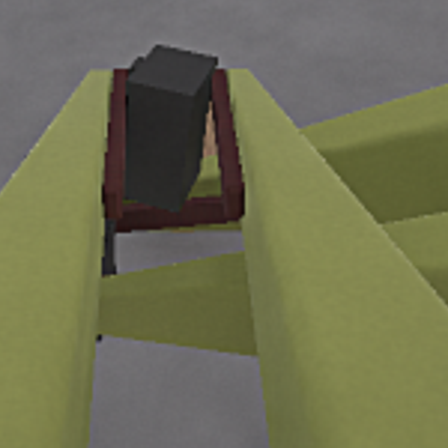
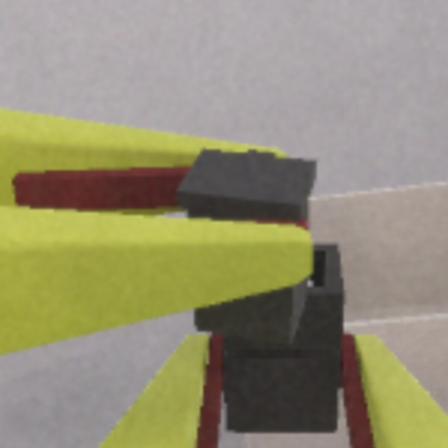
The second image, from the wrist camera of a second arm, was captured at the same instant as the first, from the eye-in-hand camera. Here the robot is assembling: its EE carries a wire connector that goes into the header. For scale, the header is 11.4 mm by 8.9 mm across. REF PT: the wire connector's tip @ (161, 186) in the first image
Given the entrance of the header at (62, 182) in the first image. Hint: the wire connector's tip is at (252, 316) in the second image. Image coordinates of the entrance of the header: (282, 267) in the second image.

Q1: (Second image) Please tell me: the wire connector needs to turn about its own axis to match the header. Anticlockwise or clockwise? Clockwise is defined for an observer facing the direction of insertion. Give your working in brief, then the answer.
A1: Across its leading end, its midline runs from (206, 309) to (299, 322)
Matched to the header, that would run from (204, 316) to (300, 316)
So it's rolled about 13° clockwise
Answer: Anticlockwise
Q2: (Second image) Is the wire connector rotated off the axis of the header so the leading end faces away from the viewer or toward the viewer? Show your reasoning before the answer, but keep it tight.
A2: Leading end at (252, 316)
10 mm back along its center line: (250, 244)
If it were straight, that would be at (251, 239)
The difference has a component of 4.2 px toward the viewer
At about 4.49 px/mm, that's 4.2 / 4.49 = 0.9 mm
Its back end leans asin(0.9 / 10) = 5° that way, so its leading end points away from the viewer
Answer: Away
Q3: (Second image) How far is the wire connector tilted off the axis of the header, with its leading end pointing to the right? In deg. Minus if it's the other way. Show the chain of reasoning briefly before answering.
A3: Leading end at (252, 316)
10 mm back along its center line: (250, 244)
If it were straight, that would be at (251, 239)
The difference has a component of 0.6 px to the left
At about 9.22 px/mm, that's 0.6 / 9.22 = 0.1 mm
Its back end leans asin(0.1 / 10) = 1° that way, so its leading end points to the right
Answer: 1
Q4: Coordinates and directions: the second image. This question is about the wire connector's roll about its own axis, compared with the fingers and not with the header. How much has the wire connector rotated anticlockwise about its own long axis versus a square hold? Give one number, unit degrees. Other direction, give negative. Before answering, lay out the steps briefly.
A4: Across its leading end, its midline runs from (206, 309) to (299, 322)
Square in the fingers, that would run from (204, 318) to (300, 313)
So it's rolled about 18° clockwise
Answer: -18
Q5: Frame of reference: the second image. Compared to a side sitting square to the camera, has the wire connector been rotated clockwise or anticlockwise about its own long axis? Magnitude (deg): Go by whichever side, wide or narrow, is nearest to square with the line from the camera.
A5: Clockwise, 15°
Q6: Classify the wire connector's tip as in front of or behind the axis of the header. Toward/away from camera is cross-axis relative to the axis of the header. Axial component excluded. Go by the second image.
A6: In front
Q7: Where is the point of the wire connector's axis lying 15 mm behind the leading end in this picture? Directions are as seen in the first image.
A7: (171, 92)
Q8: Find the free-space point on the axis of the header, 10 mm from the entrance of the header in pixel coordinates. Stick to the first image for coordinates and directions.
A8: (59, 122)
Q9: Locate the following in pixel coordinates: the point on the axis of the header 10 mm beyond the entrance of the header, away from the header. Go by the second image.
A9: (283, 198)
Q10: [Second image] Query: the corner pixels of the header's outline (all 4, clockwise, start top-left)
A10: (240, 250), (324, 251), (327, 286), (237, 285)
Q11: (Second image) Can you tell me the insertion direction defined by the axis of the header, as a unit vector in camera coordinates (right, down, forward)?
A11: [0.00, 0.85, 0.53]
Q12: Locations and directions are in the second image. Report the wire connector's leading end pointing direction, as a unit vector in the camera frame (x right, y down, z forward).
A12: [0.01, 0.79, 0.61]
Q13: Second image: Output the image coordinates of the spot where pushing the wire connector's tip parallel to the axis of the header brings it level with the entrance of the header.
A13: (252, 333)
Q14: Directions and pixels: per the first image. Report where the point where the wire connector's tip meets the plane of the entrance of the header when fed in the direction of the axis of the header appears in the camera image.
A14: (161, 200)
